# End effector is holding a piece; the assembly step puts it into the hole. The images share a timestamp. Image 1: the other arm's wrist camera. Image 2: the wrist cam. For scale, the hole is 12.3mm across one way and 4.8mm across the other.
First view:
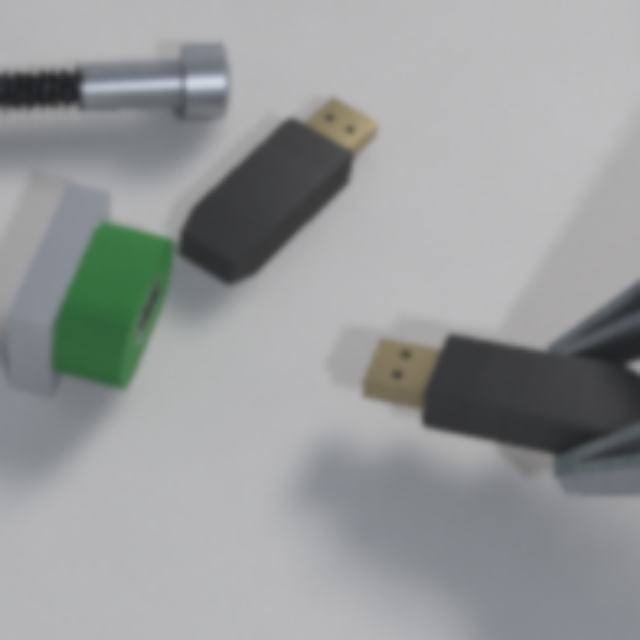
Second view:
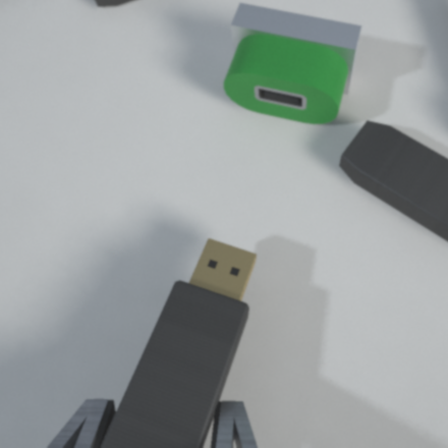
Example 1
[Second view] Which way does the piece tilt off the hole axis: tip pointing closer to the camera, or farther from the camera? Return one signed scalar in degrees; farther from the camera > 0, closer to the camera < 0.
8
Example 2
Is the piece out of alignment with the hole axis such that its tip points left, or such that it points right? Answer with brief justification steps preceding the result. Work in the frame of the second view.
Tip at (232, 249)
30 mm back along its center line: (179, 382)
If it were straight, that would be at (188, 387)
The difference has a component of 10.1 px left
At about 4.93 px/mm, that's 10.1 / 4.93 = 2.0 mm
Its rear end leans asin(2.0 / 30) = 4° that way, so its tip points right
So: right
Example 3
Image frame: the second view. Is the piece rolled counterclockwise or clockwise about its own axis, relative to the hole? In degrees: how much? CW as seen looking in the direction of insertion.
clockwise, 4°
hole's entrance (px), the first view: (148, 309)
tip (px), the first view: (371, 367)
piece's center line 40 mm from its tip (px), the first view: (588, 410)
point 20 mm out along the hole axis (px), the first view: (249, 335)
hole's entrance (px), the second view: (280, 97)
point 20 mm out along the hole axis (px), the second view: (260, 161)
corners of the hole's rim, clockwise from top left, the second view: (258, 88), (302, 97), (302, 107), (259, 97)
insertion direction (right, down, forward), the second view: [0.25, -0.85, 0.46]
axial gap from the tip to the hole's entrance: 43.6 mm
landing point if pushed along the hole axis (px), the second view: (280, 97)
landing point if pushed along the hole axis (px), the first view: (148, 309)
